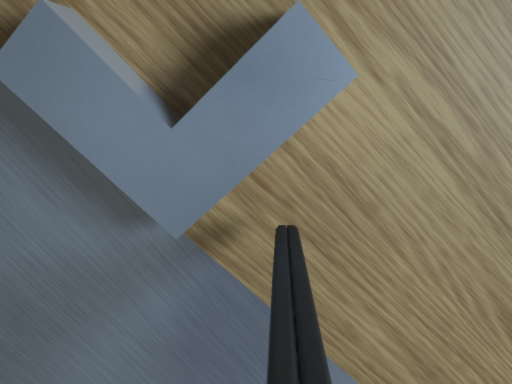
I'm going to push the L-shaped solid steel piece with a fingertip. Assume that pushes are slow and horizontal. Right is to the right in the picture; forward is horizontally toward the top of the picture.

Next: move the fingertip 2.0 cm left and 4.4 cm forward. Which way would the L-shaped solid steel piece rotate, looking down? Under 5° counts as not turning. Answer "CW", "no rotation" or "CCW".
CCW

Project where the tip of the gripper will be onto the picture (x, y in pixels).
(226, 103)

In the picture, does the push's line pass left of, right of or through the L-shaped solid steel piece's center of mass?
Right of it

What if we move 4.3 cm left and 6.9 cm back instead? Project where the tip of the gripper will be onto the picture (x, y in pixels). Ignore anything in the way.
(181, 375)

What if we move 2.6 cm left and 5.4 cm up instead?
(183, 335)
